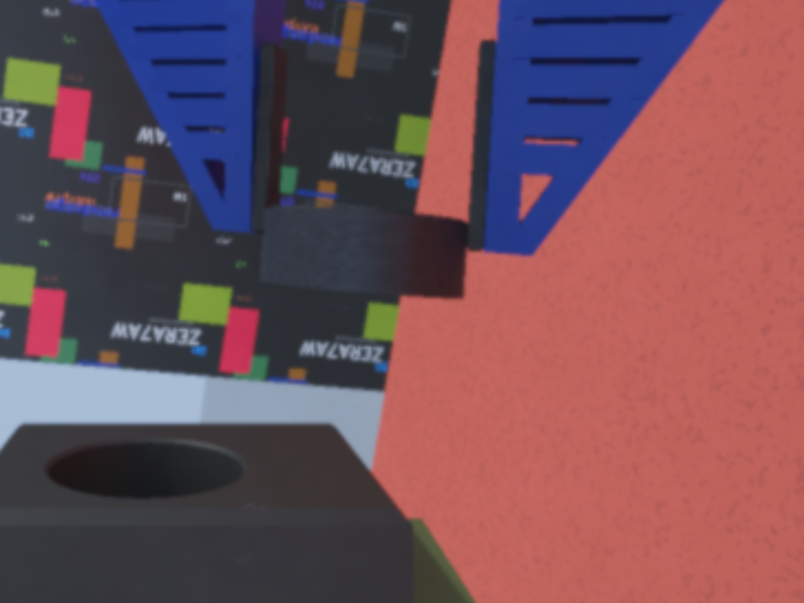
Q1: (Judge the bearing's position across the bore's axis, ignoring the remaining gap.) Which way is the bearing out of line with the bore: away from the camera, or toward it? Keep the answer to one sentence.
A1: It is out of line toward the camera.
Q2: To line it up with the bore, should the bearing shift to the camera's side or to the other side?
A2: the other side
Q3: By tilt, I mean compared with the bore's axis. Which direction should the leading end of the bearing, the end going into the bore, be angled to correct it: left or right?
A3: right
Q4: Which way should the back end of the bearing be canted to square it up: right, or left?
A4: It should be canted left.
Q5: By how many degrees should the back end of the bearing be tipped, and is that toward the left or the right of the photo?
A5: 5°, toward the left.
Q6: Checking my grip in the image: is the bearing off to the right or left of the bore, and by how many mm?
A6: Right, 25 mm
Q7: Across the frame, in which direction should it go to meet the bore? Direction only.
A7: left
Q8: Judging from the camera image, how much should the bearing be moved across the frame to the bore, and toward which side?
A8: 25 mm toward the left
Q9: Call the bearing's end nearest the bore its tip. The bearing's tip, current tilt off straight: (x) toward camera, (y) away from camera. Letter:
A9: x
